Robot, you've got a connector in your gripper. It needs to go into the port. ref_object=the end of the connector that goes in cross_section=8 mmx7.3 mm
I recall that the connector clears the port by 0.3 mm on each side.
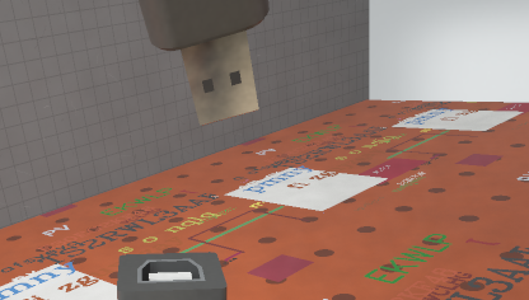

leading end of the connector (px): x=225, y=103
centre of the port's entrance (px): x=170, y=270
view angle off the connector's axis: 55.0°
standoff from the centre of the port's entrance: 24 mm
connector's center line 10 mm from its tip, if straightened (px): x=226, y=22
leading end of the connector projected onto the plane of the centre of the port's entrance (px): x=221, y=267

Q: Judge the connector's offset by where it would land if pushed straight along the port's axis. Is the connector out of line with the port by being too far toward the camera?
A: No

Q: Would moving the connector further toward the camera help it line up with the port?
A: Yes

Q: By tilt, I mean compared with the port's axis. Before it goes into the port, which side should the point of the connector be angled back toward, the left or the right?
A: It should be angled back toward the left.

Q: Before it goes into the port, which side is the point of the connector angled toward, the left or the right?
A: It's angled toward the right.

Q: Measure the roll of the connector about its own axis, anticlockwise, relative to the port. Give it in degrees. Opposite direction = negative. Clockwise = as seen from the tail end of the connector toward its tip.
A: 0.0

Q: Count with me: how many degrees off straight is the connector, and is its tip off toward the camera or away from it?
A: 28.1 degrees, away from the camera.

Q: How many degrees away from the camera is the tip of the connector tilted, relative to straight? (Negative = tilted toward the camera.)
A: 28.1°
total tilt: 30.4°
